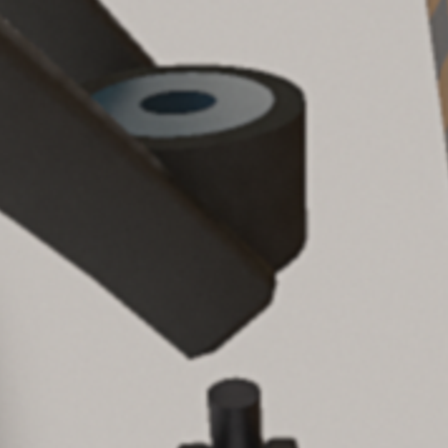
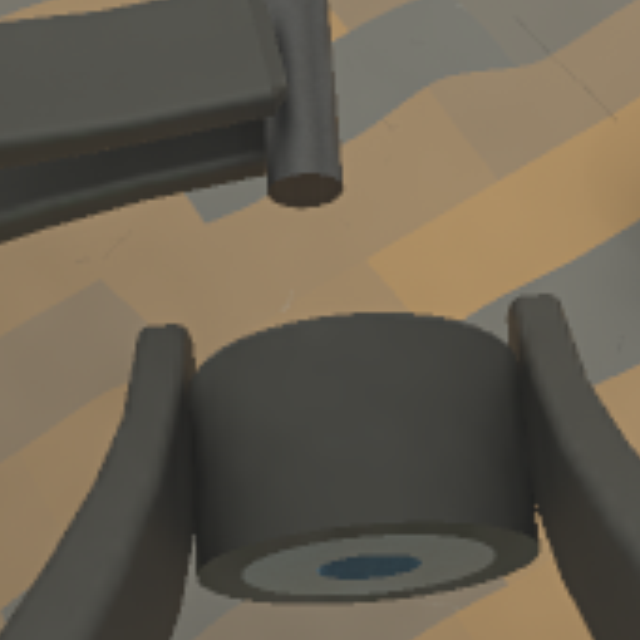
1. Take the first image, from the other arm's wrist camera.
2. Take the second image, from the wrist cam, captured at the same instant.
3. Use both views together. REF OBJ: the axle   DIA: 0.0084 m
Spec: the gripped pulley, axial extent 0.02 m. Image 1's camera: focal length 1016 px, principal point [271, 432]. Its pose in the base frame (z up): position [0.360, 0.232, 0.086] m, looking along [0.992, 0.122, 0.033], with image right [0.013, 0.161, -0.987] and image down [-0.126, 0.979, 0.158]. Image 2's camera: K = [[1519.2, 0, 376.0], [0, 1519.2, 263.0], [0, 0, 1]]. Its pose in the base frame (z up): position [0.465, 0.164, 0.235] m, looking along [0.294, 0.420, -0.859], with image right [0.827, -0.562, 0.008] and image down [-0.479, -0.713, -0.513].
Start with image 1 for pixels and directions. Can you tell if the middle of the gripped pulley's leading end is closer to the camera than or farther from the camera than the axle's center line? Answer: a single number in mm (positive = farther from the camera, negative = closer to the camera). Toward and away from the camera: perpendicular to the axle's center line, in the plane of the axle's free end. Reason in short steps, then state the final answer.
Image 1: leading end at [190, 243], axle at [233, 392]
Image 2: leading end at [353, 371], axle at [305, 191]
Let g be the gap along the axis, d the offset away from image 1's camera, and s the offset to the right in image 1
s ≈ -4.7 mm
In image 1 it looks 21.0 mm out along the axis: 0.83 g + 0.56 d + 0.01 s = 21.0
In image 2 it looks 3.5 mm across the axis (right is positive): 1.0 d + 0.01 s = 3.5
Solving: g = 23.0 mm, d = 3.5 mm
Final answer: 3.5
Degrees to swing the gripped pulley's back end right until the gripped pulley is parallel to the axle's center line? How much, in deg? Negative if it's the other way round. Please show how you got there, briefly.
Leading end at [190, 243]
10 mm back along its center line: [184, 175]
If it were straight, that would be at [184, 175]
The difference has a component of 0.0 px right
At about 7.54 px/mm, that's 0.0 / 7.54 = 0.0 mm
Its back end leans asin(0.0 / 10) = 0° that way
Final answer: 0
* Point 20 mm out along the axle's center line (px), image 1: [226, 273]
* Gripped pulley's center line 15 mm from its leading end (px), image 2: [365, 517]
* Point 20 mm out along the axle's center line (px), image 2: [317, 362]
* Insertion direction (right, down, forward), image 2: [-0.08, -0.91, 0.41]
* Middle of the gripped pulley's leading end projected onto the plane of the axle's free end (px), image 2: [337, 168]
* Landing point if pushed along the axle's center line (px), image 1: [201, 381]
